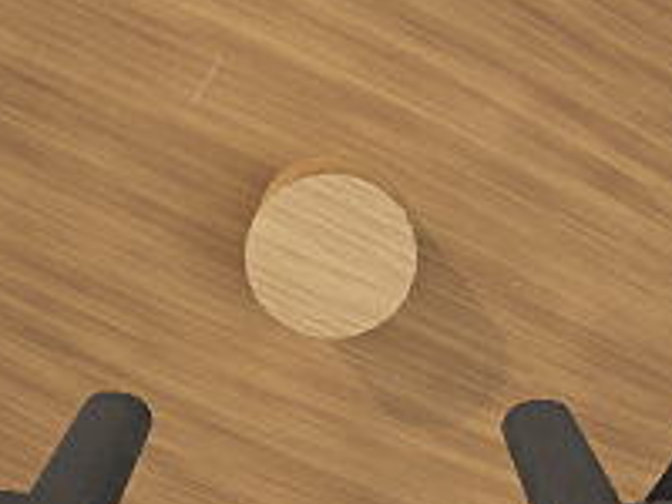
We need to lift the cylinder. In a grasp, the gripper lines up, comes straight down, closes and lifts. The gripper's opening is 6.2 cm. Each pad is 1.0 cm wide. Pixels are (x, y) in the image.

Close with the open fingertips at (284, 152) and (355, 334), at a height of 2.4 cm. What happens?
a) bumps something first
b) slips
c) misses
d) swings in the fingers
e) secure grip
e
